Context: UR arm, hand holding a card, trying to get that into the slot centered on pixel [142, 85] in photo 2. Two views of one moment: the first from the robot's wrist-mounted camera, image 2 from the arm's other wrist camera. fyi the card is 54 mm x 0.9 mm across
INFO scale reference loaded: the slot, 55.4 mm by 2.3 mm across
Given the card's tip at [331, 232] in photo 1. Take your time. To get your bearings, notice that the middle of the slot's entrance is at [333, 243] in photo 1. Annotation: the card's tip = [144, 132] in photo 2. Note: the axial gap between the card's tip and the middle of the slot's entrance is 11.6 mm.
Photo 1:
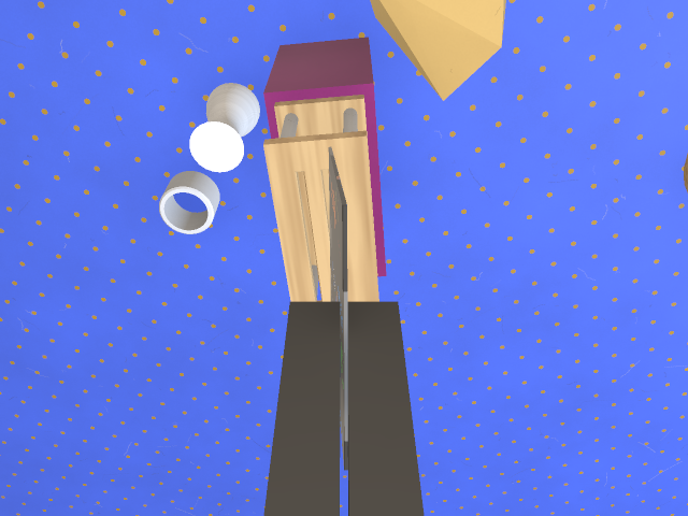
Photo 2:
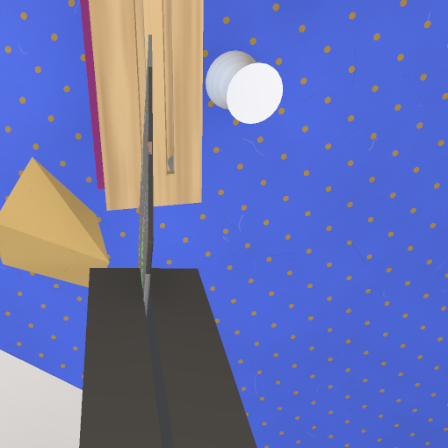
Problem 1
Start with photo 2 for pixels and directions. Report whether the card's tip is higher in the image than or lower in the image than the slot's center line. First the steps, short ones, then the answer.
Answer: Tip at [144, 132], slot at [142, 85]
Gap along the axis ≈ 11.6 mm
Pushed straight in, it lands at [142, 125]
Its miss has a component of 40.0 px down in the image
Scale that way ≈ 3.47 px/mm
Offset = 40.0 / 3.47 = 11.5 mm
Answer: Lower
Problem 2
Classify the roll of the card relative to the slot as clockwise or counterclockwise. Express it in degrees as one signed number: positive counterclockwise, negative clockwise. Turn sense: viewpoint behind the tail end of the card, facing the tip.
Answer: -5
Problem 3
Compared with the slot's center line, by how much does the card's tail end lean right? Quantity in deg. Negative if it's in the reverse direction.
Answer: -3
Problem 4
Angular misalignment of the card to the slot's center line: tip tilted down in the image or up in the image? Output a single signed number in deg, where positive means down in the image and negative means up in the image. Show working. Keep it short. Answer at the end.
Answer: Tip at [144, 132]
50 mm back along its center line: [143, 236]
If it were straight, that would be at [159, 178]
The difference has a component of 61.4 px down in the image
At about 4.26 px/mm, that's 61.4 / 4.26 = 14.4 mm
Its tail end leans asin(14.4 / 50) = 17° that way, so its tip points up in the image
Answer: -17
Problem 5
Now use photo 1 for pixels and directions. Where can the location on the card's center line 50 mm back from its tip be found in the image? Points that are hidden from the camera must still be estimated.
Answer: [337, 283]
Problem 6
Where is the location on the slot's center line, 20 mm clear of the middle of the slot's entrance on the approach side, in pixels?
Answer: [332, 276]
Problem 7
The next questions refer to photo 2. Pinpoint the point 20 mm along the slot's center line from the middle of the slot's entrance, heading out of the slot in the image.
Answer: [147, 94]
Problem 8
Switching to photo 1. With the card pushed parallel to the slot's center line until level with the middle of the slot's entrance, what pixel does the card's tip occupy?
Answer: [331, 214]
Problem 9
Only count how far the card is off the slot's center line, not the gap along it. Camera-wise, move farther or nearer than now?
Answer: Farther
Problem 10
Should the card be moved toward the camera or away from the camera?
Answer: away from the camera
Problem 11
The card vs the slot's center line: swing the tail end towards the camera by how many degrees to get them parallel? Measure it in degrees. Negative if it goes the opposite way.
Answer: -17
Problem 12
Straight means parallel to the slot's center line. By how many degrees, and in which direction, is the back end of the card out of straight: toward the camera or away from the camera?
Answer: 17°, toward the camera
